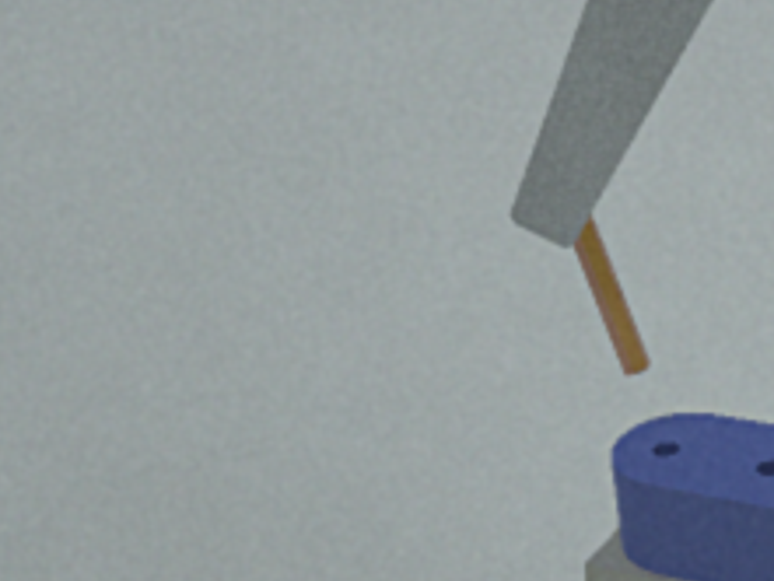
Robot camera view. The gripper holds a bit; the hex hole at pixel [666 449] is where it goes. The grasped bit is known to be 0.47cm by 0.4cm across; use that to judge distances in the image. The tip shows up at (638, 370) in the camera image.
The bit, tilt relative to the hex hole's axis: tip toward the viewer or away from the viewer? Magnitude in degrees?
12° toward

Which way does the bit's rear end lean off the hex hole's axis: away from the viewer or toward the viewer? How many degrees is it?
12° away
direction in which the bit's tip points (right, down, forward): [0.35, 0.90, 0.27]
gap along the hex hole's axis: 10.9 mm

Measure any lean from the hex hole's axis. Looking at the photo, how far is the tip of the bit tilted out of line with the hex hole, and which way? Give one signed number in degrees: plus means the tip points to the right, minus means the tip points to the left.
15°

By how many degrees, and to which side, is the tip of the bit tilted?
15° to the right
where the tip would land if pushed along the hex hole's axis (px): (645, 430)
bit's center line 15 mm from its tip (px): (603, 283)

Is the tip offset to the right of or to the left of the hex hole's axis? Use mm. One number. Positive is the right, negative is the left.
-3.0

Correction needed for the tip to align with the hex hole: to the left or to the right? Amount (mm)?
3.0 mm right

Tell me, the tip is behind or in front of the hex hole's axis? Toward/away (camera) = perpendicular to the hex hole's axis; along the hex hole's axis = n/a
behind

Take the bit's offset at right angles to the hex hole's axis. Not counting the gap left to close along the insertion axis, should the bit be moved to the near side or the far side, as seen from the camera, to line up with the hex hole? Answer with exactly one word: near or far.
near
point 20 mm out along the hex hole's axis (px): (654, 334)

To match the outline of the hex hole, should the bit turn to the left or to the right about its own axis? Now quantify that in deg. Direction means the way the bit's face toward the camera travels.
Unclear from this view: probably between 32° left and 23° right. I'd look again from closer, or from another side.
